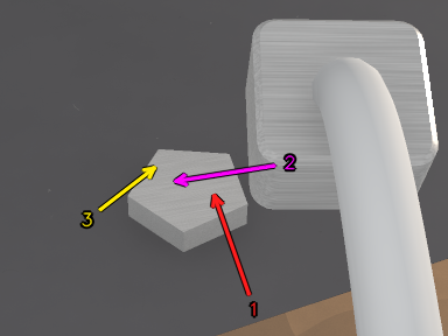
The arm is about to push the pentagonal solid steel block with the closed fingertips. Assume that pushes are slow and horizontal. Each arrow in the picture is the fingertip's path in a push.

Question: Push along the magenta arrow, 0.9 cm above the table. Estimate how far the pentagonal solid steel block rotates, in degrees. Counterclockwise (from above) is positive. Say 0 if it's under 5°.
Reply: 35
